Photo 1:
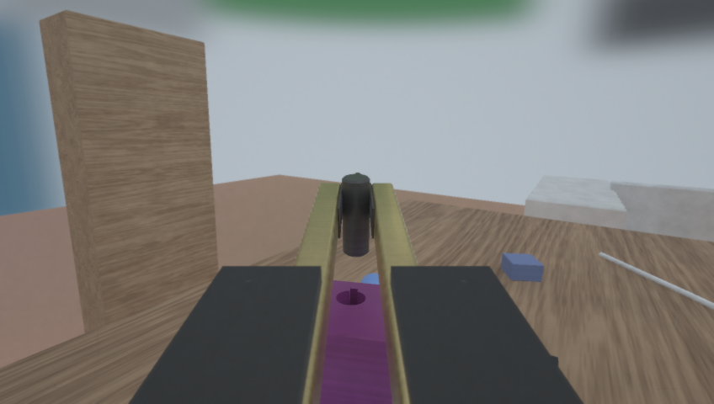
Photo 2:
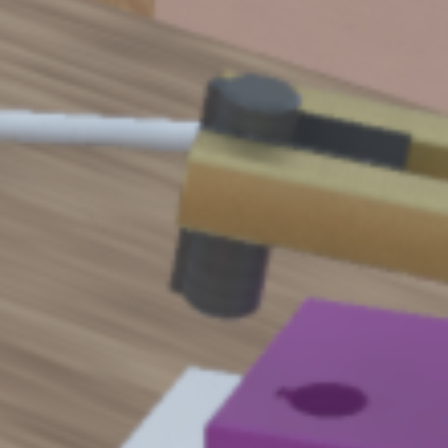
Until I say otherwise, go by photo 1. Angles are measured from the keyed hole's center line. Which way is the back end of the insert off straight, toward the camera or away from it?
Toward the camera, by 8°.

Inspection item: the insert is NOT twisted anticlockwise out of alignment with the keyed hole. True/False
False

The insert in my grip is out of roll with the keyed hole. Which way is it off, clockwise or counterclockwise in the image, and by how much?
Counterclockwise, by 4°.

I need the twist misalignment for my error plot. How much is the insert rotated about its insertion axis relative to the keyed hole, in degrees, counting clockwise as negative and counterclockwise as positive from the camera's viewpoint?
4°

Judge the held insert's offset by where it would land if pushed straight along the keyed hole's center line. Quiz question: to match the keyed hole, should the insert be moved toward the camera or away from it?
Toward it

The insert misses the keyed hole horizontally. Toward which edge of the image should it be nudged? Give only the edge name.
left

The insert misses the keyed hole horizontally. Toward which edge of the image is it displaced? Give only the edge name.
right

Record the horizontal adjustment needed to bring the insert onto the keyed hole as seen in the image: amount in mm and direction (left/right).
1 mm left
